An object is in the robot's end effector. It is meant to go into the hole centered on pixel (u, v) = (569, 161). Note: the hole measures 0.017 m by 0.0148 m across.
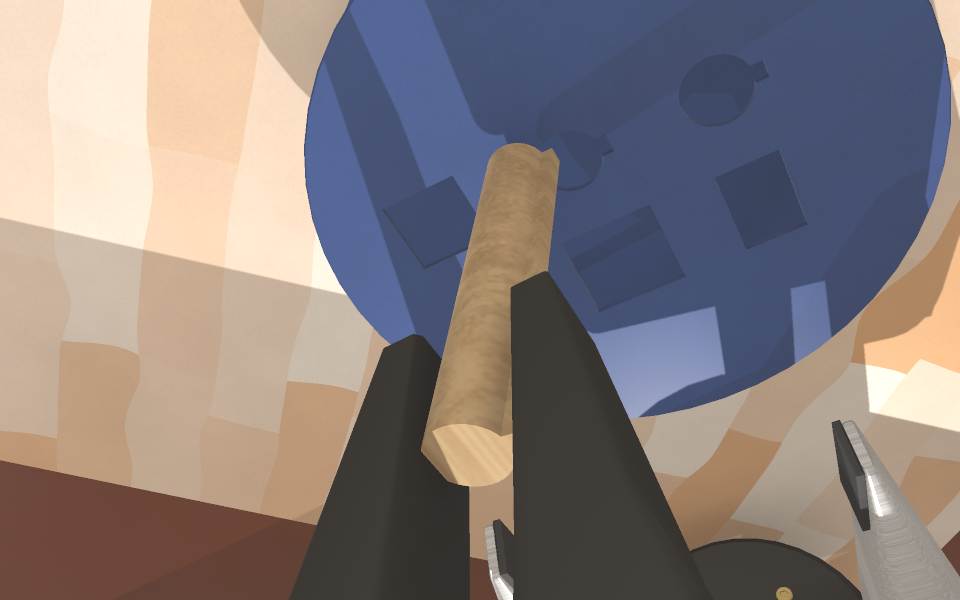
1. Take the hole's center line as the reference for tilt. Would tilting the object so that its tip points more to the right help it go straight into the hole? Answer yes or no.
no

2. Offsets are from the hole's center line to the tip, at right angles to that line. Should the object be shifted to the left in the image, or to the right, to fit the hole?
It should be shifted to the right.

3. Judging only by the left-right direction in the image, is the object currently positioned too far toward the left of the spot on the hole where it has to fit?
Yes

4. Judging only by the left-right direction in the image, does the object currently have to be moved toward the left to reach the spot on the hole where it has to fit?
No

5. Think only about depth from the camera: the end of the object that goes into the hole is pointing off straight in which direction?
Toward the camera

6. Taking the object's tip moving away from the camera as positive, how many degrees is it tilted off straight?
-3°

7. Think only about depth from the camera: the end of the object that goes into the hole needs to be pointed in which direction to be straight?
Away from the camera

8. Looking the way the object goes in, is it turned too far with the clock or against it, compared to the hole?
Against it

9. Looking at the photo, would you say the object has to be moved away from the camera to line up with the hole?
Yes
